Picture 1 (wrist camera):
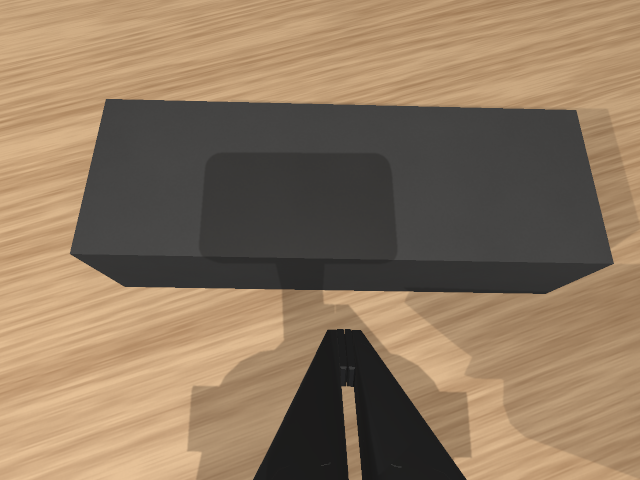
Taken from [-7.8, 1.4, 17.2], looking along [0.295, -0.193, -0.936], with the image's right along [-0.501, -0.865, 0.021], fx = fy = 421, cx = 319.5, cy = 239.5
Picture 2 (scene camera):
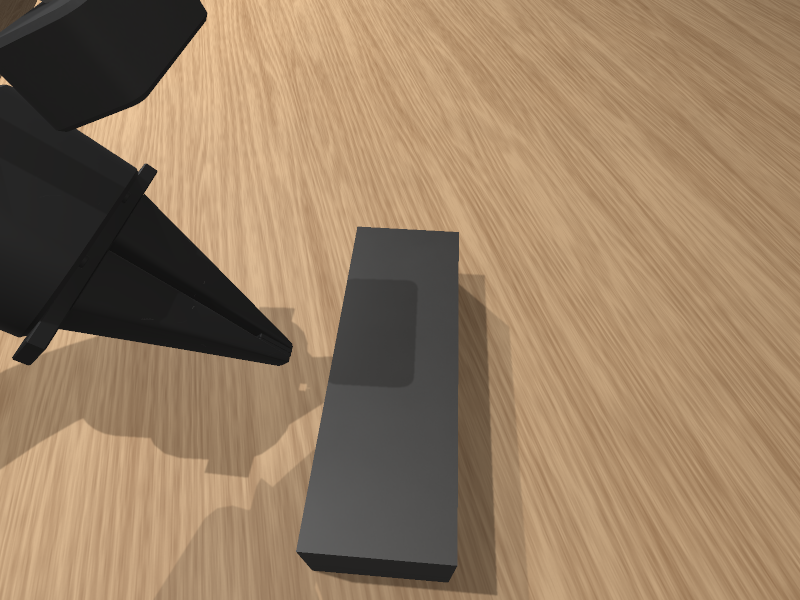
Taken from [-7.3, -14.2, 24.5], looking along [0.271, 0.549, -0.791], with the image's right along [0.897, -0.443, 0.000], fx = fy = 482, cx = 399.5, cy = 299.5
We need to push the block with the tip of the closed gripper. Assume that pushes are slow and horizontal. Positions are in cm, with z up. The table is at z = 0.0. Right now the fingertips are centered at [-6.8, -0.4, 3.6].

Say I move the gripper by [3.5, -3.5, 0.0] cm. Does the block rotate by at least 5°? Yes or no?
Yes
